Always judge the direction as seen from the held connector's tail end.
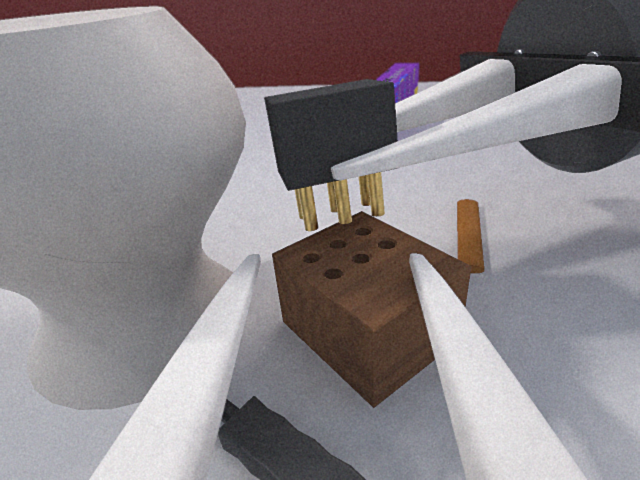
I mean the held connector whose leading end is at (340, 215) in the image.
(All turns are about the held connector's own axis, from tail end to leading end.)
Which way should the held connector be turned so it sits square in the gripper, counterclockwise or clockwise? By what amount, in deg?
counterclockwise, 6°
